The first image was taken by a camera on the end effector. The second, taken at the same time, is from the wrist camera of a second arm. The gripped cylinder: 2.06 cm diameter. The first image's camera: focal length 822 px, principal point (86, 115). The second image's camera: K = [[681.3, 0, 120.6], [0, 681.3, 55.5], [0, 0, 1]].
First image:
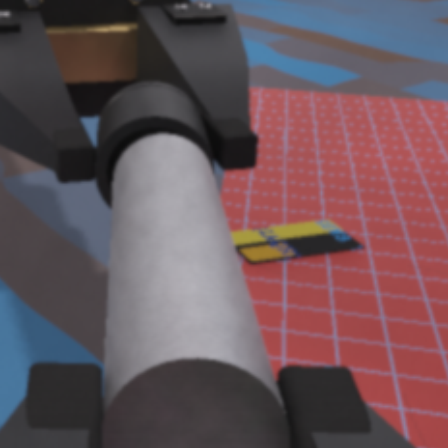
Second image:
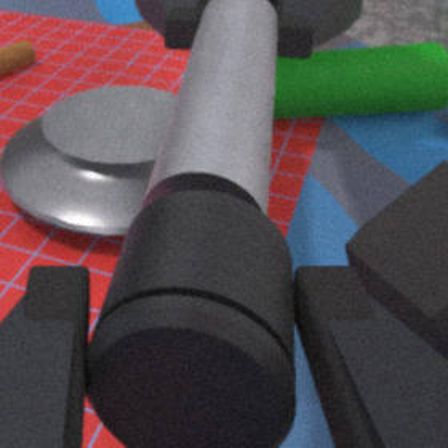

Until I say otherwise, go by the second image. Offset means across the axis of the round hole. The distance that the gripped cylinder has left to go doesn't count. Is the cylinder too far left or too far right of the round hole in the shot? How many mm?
Left, 2 mm
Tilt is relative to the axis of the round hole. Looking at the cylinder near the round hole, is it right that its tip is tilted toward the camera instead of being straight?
No
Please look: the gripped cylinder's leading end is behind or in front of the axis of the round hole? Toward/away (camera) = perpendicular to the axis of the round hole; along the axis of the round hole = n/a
In front
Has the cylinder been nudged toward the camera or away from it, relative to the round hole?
Toward it
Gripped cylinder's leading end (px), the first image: (163, 181)
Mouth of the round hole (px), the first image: (154, 172)
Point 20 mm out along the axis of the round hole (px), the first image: (159, 213)
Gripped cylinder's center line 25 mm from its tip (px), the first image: (168, 229)
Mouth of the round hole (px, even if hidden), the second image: (205, 262)
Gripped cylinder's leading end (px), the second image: (202, 223)
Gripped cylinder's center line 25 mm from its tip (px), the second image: (217, 141)
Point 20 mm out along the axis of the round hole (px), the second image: (216, 191)
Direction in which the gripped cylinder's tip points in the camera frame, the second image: [-0.22, 0.43, -0.87]
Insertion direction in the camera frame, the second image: [-0.21, 0.37, -0.91]
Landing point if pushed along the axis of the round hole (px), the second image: (196, 254)
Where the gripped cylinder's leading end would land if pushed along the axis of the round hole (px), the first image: (161, 166)
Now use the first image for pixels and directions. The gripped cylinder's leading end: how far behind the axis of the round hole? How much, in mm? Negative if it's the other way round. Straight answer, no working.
-1
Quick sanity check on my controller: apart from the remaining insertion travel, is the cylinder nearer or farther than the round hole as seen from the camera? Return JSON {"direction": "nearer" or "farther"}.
{"direction": "nearer"}
